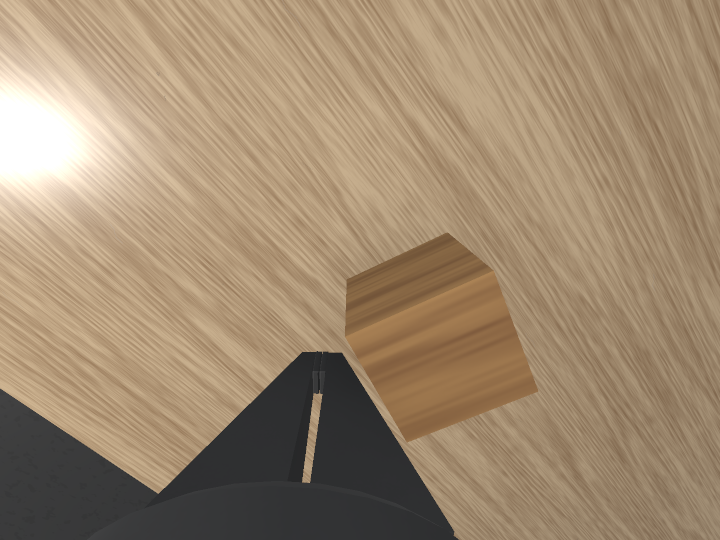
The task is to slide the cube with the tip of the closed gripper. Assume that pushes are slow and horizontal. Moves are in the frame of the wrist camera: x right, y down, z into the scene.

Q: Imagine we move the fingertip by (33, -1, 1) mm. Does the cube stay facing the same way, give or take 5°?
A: No

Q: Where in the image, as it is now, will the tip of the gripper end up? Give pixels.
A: (400, 358)

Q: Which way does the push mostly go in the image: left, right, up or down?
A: right

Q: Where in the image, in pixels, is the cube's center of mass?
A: (429, 327)
